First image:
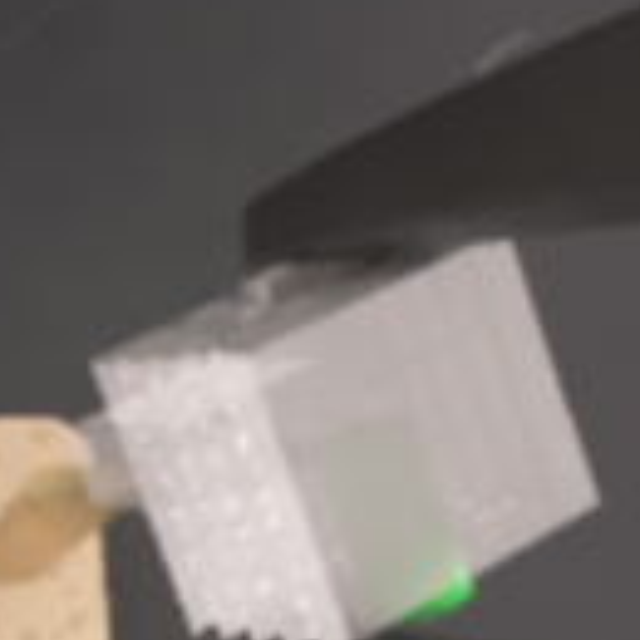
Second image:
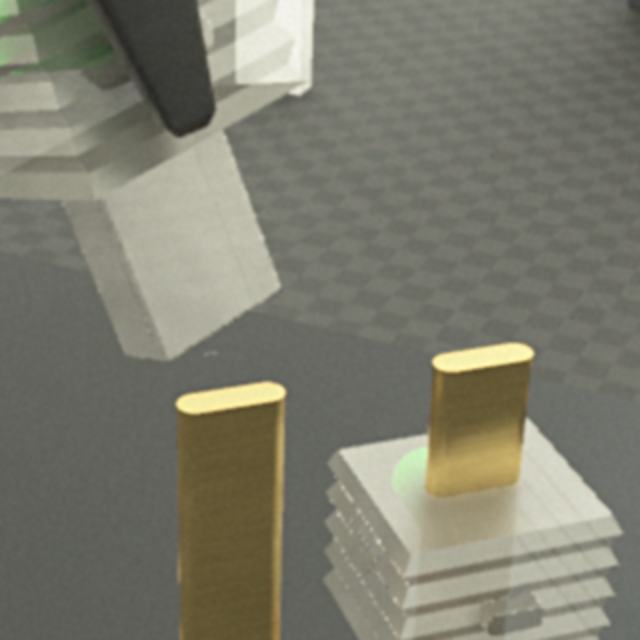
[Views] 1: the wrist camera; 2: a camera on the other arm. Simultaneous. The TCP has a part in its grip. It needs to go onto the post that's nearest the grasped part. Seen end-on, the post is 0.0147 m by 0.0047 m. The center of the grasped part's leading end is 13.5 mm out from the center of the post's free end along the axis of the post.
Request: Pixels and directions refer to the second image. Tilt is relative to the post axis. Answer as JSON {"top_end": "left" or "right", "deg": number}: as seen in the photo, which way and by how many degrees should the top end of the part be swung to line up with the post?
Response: {"top_end": "right", "deg": 20}
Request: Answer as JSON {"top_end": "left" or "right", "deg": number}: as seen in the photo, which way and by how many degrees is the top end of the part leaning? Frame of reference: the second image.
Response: {"top_end": "left", "deg": 20}
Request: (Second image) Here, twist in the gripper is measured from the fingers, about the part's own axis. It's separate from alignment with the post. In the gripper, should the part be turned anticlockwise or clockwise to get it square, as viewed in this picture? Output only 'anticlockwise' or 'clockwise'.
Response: clockwise
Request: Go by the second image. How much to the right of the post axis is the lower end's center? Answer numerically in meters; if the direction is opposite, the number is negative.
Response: -0.0035
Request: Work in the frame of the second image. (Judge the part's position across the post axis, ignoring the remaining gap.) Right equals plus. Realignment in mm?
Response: 3.5 mm
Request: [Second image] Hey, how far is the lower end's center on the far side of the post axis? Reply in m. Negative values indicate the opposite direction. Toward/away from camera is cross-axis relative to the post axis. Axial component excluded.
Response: -0.0041
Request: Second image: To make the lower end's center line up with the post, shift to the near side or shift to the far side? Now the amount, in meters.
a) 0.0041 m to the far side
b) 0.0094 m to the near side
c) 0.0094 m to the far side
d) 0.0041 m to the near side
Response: a
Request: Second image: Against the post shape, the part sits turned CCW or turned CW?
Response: CCW
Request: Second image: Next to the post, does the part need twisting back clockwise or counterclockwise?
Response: clockwise
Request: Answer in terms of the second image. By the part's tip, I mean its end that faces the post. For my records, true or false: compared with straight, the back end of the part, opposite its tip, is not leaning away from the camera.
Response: False
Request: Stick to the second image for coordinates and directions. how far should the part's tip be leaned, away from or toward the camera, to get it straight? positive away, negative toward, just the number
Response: +8°
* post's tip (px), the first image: (86, 483)
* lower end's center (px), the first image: (146, 435)
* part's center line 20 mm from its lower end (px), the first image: (244, 434)
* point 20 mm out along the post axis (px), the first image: (123, 447)
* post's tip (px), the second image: (231, 397)
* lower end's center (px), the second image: (204, 322)
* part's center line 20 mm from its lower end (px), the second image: (147, 176)
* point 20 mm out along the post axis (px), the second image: (231, 261)
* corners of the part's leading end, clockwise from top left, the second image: (123, 356), (237, 284), (284, 288), (168, 363)
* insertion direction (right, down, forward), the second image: [-0.03, 0.86, 0.51]
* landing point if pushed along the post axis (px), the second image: (204, 413)
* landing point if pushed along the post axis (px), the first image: (120, 460)
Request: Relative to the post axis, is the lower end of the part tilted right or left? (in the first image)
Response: left
